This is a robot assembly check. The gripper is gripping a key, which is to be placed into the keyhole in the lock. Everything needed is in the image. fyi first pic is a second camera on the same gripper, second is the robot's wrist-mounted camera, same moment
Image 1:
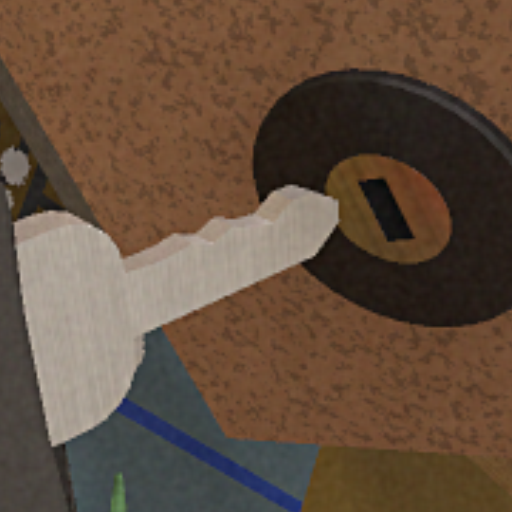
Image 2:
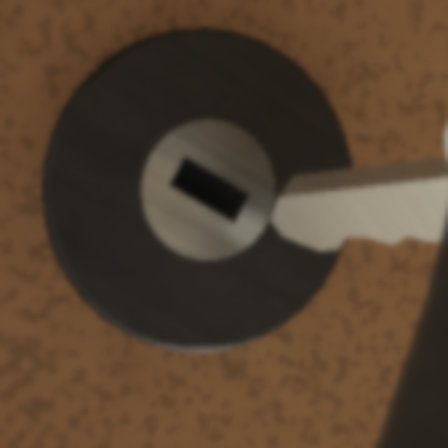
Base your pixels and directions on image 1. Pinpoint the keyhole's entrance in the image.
(386, 209)

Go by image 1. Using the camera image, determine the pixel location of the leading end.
(328, 206)

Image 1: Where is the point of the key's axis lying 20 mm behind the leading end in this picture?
(152, 285)

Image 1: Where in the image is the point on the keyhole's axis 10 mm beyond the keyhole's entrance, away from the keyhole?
(334, 271)

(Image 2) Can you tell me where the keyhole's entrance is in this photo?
(209, 189)

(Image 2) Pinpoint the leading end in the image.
(284, 217)

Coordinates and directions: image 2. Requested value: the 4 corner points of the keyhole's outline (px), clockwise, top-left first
(184, 155), (250, 194), (234, 223), (168, 185)

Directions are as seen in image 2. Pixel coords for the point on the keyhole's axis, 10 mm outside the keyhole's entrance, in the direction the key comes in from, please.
(251, 191)

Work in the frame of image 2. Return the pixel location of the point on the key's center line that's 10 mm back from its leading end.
(365, 208)

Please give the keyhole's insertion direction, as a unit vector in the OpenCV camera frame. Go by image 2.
[-0.51, -0.01, 0.86]

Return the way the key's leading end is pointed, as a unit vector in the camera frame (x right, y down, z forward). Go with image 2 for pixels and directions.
[-0.78, 0.09, 0.62]

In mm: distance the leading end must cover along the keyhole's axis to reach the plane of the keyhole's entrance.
6.7 mm

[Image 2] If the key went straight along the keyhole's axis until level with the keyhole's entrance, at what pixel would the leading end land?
(255, 215)

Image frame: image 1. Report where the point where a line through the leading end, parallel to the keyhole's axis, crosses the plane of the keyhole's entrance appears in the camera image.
(364, 166)

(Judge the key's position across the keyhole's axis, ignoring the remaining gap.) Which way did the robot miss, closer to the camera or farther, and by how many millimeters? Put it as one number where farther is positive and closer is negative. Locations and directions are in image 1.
-2.8 mm

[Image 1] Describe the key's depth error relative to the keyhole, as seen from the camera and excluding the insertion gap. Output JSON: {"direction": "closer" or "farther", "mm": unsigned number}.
{"direction": "closer", "mm": 2.8}

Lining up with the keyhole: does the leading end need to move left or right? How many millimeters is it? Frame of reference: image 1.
4.3 mm right

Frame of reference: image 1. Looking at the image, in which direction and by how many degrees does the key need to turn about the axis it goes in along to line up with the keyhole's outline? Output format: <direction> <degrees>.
counterclockwise 17

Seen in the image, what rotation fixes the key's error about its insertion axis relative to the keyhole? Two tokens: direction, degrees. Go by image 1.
anticlockwise 17

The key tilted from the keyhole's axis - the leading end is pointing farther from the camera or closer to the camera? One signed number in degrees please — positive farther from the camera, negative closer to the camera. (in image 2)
-20

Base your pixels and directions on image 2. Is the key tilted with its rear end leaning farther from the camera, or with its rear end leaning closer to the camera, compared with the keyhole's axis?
farther
